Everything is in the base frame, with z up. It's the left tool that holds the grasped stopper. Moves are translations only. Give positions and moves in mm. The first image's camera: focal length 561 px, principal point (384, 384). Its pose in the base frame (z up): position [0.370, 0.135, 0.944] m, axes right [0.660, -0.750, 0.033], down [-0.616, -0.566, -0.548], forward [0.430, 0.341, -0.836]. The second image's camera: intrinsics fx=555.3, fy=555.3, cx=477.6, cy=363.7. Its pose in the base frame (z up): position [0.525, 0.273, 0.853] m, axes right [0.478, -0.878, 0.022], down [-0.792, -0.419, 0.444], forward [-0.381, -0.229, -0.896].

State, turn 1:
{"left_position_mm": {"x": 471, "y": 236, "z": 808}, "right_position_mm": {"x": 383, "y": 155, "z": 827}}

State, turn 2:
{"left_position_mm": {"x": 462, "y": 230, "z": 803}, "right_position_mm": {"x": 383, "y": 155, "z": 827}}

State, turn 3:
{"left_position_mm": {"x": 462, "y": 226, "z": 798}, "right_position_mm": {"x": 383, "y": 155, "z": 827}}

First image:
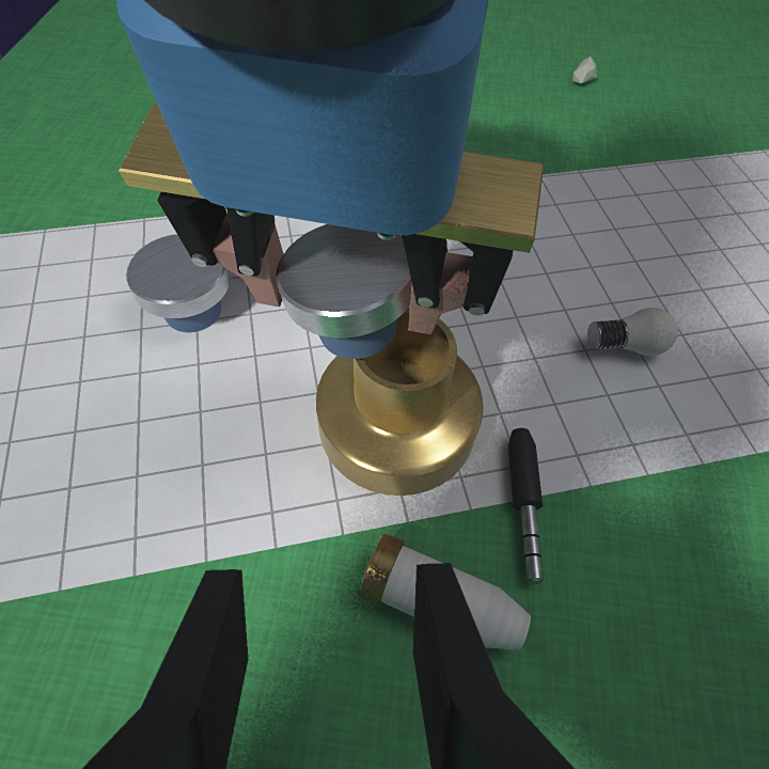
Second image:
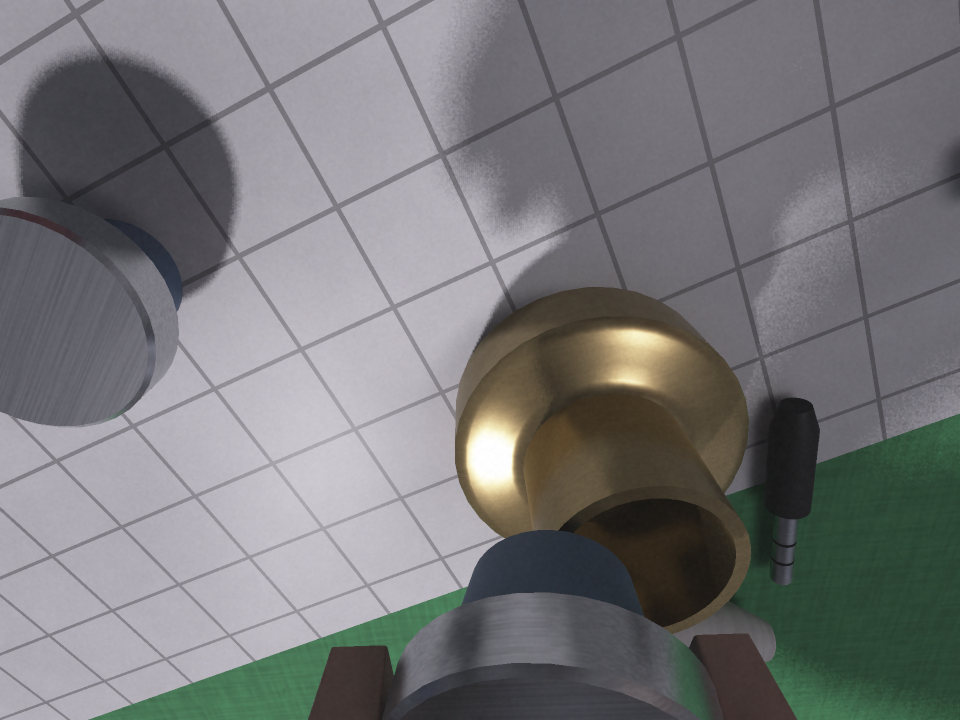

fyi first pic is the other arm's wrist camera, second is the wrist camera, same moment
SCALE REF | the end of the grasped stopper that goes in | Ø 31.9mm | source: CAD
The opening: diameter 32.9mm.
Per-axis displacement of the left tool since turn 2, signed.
{"x": 0, "y": -4, "z": -5}
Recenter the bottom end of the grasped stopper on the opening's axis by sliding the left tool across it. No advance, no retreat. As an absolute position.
{"x": 470, "y": 210, "z": 798}
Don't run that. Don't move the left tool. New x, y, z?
{"x": 462, "y": 226, "z": 798}
